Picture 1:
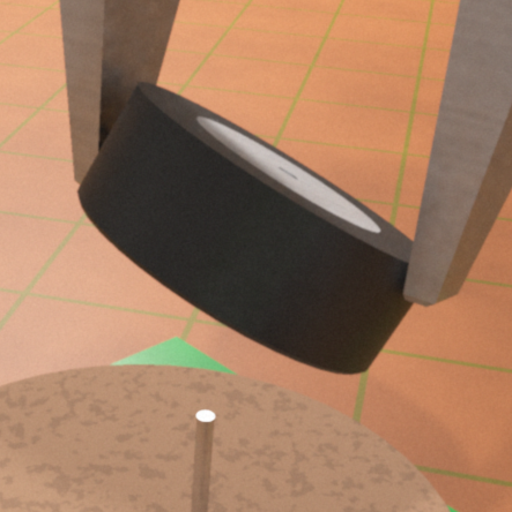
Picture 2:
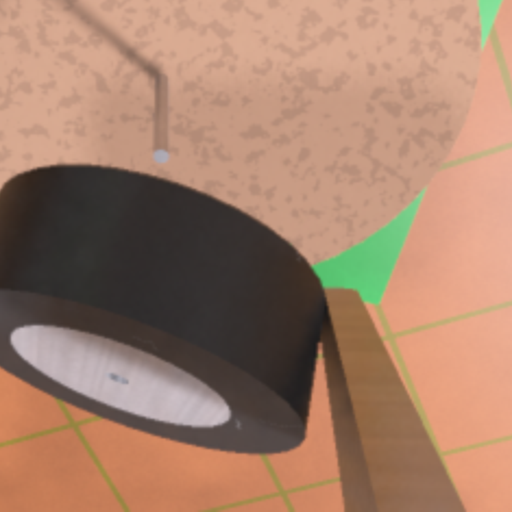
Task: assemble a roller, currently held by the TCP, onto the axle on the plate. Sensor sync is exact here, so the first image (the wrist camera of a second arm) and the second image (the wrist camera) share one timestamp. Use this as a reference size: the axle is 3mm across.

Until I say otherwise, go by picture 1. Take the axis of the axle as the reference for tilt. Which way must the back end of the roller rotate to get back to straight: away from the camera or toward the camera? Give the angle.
Toward the camera, 14.2°
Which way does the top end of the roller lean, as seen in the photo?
Right
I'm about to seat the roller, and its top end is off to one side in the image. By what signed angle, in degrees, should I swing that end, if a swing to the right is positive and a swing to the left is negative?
-27.5°
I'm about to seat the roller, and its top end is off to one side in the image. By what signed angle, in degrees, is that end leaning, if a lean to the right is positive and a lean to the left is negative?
27.5°
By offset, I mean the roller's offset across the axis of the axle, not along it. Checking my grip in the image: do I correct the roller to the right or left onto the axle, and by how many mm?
Left, 1.3 mm
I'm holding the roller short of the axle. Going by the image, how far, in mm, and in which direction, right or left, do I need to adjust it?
1.3 mm, left
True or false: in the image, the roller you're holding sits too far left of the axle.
False
